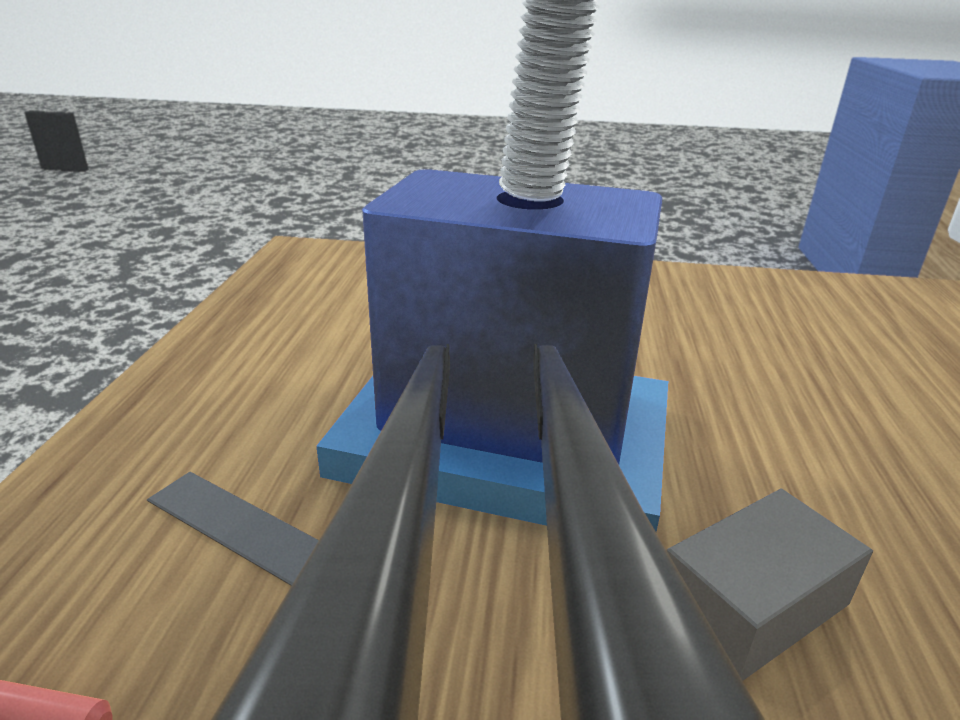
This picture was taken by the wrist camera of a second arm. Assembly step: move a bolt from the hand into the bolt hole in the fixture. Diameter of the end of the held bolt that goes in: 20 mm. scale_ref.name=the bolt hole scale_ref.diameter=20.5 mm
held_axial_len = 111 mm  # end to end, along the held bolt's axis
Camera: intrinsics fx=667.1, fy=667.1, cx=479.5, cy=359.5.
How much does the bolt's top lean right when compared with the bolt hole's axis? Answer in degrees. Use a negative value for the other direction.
5

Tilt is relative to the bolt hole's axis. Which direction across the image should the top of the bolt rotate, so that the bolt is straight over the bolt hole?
Left

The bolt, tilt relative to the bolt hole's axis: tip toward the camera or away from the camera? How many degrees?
away, 7°

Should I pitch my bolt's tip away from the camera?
No.
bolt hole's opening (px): (530, 199)
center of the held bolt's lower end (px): (530, 188)
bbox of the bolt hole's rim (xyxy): [496, 189, 563, 209]
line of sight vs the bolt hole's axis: 73°
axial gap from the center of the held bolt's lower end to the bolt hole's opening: 3.3 mm
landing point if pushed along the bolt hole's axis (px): (530, 199)
